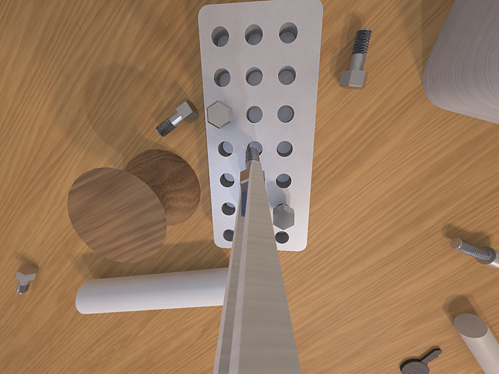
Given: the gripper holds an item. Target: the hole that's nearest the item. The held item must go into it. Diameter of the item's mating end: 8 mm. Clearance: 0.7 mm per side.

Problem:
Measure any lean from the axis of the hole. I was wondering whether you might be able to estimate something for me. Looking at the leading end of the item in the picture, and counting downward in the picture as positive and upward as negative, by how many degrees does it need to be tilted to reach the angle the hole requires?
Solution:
+32°

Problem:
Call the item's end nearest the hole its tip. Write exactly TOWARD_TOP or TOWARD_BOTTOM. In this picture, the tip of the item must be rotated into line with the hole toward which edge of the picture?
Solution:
TOWARD_BOTTOM

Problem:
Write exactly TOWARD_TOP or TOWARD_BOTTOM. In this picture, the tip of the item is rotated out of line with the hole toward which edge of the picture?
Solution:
TOWARD_TOP

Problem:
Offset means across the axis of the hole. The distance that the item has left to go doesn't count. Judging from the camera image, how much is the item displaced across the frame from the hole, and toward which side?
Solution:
1.1 mm toward the left

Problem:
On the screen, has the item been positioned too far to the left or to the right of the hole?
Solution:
It has been positioned too far to the left.

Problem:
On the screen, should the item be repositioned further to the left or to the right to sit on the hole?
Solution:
It should be repositioned further to the right.

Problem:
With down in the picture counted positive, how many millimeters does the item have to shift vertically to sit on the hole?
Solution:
-1.0 mm
